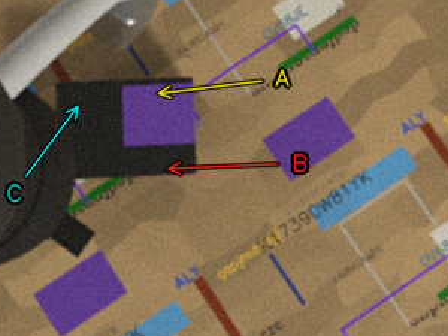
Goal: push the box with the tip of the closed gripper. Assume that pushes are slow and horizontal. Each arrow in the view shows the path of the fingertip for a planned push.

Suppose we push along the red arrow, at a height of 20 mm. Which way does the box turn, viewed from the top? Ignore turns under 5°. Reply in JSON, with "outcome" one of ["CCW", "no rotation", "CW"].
{"outcome": "CW"}

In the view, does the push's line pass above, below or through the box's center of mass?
Below it

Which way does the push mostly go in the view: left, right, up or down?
left

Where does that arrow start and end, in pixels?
From [277, 164] to [168, 168]
